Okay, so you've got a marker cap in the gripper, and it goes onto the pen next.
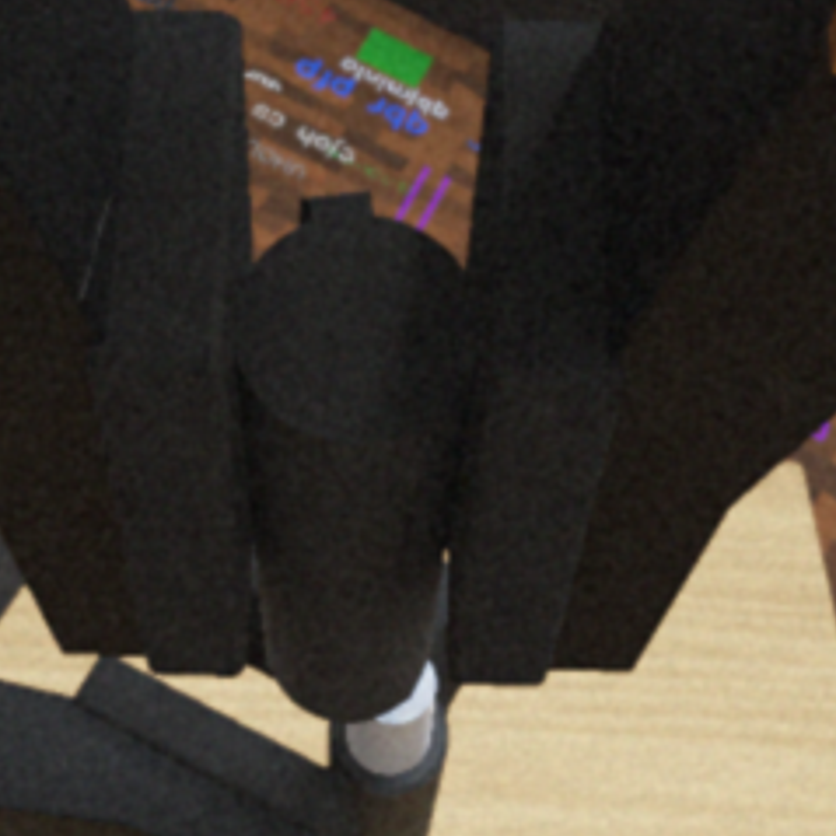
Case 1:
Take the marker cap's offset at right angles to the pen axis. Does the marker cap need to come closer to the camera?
No.
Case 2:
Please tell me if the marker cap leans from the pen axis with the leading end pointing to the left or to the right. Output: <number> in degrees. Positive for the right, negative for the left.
0
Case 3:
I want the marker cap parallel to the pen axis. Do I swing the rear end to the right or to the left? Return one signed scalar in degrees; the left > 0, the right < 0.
0
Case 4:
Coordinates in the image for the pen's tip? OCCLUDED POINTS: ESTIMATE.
[397, 644]
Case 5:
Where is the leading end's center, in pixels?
[347, 646]
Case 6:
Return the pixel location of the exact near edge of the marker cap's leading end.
[342, 724]
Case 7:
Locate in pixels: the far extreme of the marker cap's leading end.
[352, 569]
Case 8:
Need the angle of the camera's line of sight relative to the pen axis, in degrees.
22
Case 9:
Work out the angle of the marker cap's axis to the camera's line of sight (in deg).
22
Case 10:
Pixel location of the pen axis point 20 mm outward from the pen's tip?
[409, 527]
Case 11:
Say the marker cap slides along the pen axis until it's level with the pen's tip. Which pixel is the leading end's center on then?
[347, 667]
